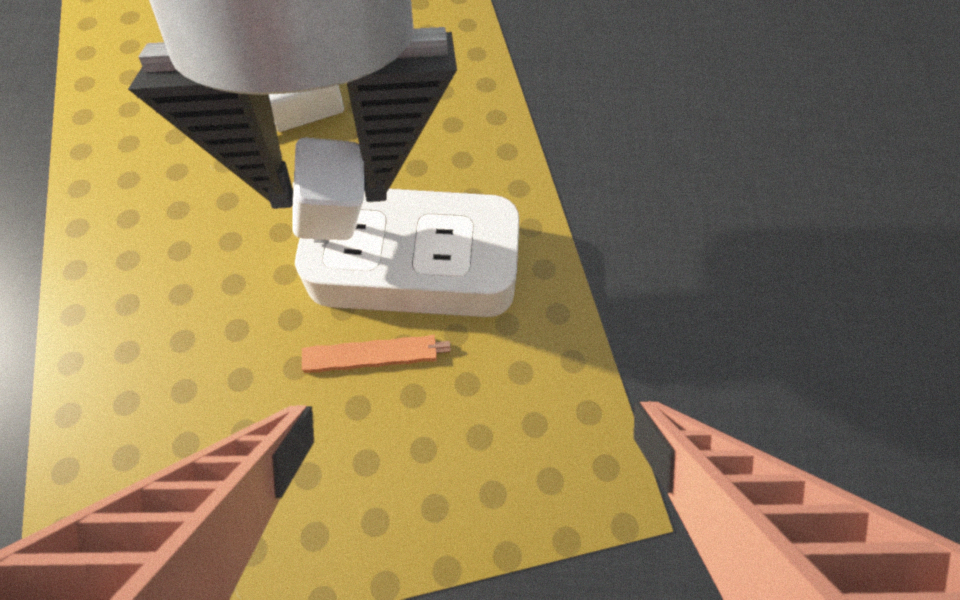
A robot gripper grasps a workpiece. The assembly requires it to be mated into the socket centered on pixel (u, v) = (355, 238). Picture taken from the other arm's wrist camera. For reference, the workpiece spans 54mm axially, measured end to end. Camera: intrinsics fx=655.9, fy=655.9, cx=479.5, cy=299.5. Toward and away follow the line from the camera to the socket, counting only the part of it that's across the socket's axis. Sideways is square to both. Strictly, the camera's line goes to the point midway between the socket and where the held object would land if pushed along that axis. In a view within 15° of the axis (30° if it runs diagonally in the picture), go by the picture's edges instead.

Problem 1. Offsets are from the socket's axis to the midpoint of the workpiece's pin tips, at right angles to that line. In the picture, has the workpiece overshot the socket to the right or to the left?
It has overshot to the left.
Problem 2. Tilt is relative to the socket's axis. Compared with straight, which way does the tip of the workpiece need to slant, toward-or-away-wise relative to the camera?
Toward the camera
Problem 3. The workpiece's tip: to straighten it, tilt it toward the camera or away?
Toward, by 15°.
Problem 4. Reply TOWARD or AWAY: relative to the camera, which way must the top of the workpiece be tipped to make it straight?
AWAY
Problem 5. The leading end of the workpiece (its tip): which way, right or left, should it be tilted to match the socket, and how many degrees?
Right, 11°
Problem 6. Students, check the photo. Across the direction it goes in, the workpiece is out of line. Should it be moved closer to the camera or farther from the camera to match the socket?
Closer
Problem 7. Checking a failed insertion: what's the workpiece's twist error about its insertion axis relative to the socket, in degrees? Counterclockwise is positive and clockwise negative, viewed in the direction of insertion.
9°
